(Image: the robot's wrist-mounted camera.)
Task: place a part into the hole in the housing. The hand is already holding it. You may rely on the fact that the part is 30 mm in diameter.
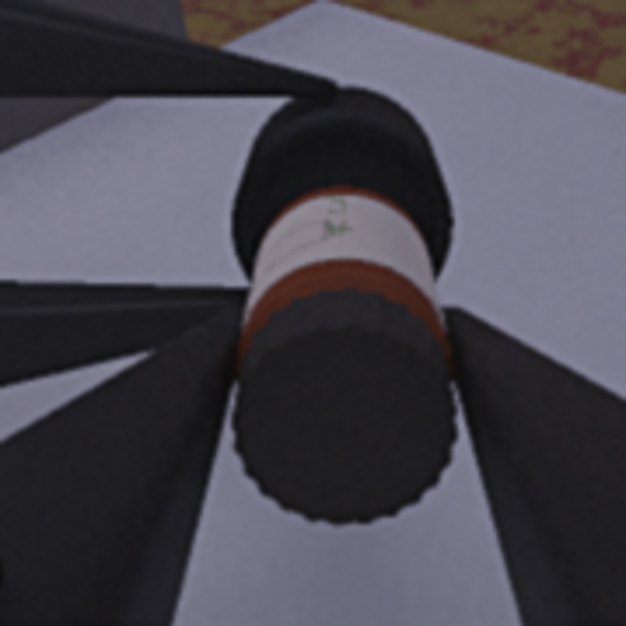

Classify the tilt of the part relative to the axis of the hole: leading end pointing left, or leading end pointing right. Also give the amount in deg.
0 degrees
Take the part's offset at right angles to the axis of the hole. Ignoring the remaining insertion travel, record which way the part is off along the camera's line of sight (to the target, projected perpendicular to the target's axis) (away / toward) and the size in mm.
Away, 2.6 mm
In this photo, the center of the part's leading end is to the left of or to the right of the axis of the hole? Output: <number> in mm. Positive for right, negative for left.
0.1
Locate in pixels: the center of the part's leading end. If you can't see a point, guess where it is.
[342, 265]
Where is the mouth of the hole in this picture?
[342, 228]
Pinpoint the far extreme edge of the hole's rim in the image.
[342, 314]
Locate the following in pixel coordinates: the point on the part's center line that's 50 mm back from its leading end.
[344, 399]
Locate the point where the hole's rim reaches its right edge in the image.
[436, 227]
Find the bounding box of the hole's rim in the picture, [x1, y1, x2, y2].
[247, 135, 436, 314]
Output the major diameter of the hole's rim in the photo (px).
189 px
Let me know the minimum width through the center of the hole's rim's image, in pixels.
178 px
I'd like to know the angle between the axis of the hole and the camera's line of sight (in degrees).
19 degrees
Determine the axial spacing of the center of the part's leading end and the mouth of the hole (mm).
12.8 mm
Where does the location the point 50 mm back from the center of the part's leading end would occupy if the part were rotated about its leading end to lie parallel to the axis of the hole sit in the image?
[344, 399]
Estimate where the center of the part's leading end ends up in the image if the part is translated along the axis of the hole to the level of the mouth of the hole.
[342, 241]
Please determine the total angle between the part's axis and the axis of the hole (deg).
0 degrees
